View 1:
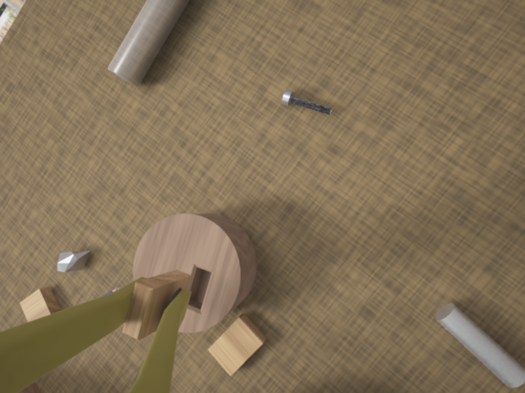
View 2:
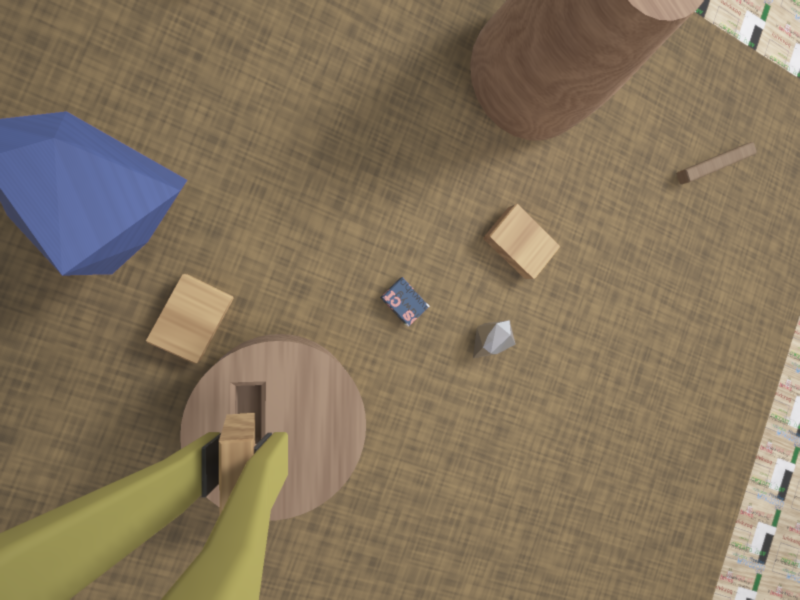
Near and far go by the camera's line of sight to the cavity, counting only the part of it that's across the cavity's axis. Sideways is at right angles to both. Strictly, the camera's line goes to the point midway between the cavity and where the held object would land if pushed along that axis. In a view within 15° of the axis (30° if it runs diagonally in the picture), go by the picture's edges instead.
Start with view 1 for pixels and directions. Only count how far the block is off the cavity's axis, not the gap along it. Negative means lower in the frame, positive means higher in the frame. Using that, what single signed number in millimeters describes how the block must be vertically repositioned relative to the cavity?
-3.1 mm
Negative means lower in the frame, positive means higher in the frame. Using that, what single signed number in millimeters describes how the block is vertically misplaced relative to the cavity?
+3.1 mm
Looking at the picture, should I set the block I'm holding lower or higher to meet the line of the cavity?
lower
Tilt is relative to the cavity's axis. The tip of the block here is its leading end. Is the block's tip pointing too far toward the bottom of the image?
Yes
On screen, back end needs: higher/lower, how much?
Lower, 2°
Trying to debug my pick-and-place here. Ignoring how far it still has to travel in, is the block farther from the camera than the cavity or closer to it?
Closer
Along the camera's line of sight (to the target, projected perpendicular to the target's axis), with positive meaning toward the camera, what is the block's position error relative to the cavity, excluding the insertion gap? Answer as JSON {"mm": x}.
{"mm": 3.7}
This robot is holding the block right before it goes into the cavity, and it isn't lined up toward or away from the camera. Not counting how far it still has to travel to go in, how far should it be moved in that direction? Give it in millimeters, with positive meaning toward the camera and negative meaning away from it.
-3.7 mm
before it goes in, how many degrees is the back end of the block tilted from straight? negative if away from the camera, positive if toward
-3°
